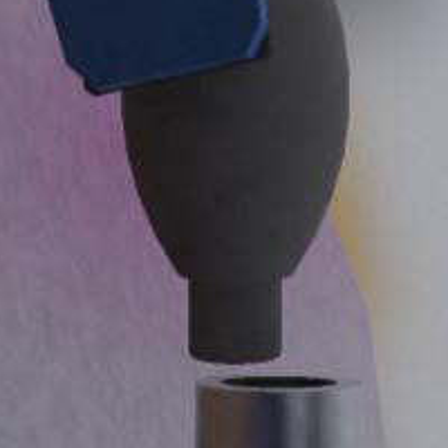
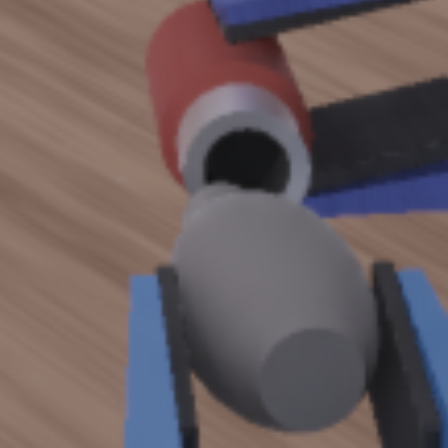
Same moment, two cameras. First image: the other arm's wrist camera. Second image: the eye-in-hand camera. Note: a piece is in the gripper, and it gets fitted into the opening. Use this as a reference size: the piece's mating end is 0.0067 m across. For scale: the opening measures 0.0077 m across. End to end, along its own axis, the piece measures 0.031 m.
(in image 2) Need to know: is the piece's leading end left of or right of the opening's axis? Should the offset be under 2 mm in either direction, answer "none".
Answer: Left
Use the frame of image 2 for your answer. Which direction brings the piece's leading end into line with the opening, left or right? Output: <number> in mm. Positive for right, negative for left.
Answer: 3.6
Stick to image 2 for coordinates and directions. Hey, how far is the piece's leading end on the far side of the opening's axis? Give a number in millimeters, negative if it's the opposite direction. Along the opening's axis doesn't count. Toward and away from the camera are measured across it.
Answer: 2.9
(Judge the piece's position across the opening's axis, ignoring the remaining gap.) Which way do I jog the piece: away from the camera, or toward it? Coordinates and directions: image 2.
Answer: toward
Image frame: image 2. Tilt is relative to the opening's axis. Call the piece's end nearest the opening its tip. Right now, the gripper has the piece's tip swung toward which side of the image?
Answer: Left
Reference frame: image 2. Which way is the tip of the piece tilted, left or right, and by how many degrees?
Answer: Left, 7 degrees
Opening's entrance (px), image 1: (278, 381)
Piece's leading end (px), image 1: (235, 355)
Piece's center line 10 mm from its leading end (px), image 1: (235, 215)
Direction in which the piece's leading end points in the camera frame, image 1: [0.00, 1.00, 0.06]
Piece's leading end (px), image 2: (218, 217)
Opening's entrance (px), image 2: (246, 170)
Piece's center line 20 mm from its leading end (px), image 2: (274, 313)
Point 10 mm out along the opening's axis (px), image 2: (260, 216)
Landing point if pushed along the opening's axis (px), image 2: (216, 210)
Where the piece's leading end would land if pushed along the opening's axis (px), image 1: (235, 376)
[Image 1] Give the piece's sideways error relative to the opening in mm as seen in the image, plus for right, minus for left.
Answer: -3.1 mm
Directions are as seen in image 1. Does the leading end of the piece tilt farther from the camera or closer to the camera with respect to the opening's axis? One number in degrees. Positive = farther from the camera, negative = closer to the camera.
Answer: 7
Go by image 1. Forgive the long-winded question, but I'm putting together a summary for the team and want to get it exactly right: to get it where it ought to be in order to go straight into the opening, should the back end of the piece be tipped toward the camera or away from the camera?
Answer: Away
